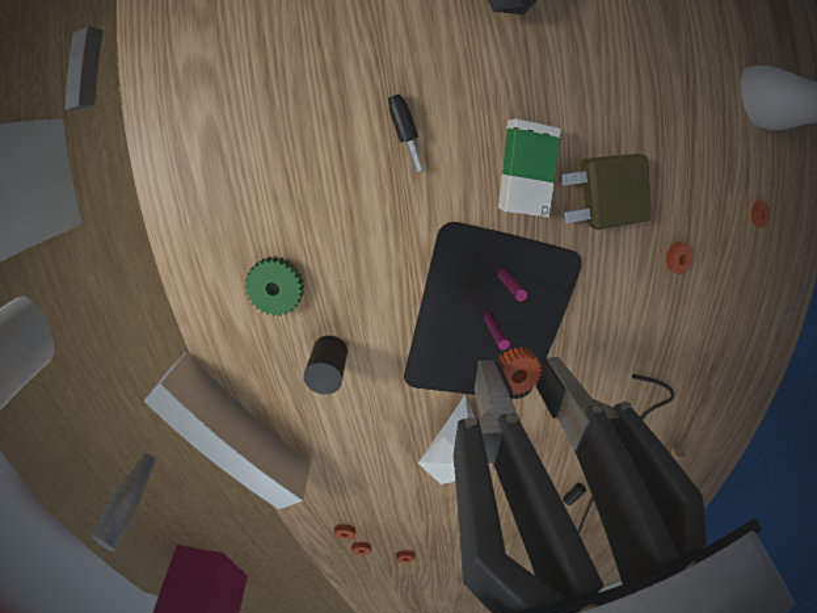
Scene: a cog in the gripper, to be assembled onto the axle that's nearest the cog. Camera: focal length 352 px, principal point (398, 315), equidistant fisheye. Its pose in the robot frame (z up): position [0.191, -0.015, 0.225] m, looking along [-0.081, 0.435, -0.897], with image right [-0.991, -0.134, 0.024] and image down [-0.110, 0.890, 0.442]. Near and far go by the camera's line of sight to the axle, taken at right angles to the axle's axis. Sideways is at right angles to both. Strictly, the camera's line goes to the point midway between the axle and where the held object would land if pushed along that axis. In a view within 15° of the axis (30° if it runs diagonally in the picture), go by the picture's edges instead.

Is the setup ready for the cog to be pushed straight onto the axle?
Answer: Yes. It's lined up and straight, so slide it straight on.
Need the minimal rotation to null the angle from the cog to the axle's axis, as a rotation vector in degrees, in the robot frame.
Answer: [0, 0, 0]
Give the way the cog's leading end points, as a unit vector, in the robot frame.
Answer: [0.00, 0.00, -1.00]
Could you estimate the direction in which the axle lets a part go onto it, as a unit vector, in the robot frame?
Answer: [0.00, 0.00, -1.00]
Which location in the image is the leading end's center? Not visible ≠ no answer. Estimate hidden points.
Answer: (515, 367)
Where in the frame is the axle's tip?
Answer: (504, 344)
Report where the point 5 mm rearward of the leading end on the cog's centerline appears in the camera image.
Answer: (518, 373)
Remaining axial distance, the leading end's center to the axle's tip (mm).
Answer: 20.5 mm
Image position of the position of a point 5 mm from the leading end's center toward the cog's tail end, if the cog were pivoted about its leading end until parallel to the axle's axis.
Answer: (518, 373)
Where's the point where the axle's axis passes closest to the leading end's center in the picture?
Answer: (515, 366)
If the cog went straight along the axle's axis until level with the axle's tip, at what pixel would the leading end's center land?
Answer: (503, 345)
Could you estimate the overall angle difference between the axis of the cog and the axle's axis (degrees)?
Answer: 0.0 deg
